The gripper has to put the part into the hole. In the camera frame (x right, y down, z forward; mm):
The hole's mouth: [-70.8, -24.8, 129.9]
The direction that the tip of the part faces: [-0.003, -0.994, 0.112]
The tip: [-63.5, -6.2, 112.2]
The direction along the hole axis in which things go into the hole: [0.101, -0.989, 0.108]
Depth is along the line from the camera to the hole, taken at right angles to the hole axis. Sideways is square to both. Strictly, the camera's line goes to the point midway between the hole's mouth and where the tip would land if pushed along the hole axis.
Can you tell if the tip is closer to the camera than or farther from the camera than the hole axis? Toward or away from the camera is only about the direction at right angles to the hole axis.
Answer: closer
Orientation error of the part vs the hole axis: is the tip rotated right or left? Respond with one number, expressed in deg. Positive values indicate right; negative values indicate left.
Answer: -5
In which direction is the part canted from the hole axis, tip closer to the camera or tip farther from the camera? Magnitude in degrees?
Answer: farther, 3°
